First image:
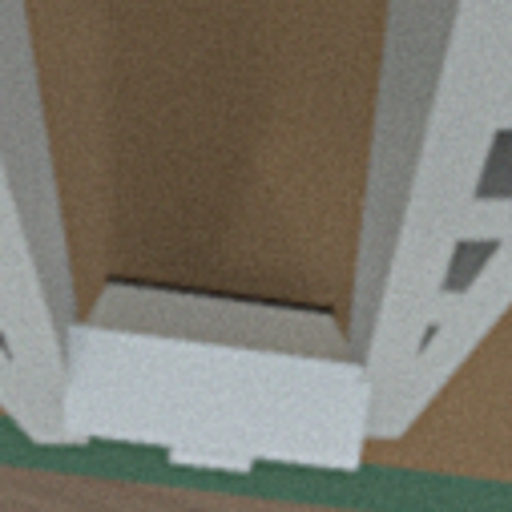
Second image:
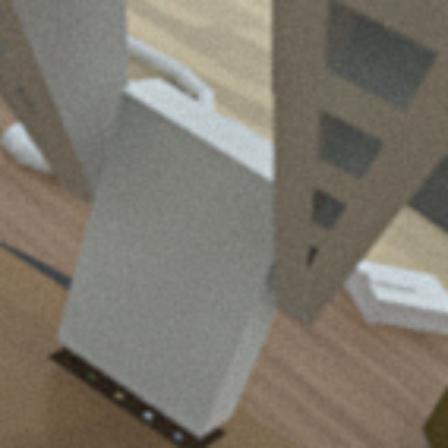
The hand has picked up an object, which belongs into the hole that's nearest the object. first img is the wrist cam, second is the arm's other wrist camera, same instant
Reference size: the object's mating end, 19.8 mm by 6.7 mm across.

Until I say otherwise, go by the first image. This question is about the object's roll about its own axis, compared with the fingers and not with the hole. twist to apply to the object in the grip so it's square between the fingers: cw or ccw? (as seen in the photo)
ccw
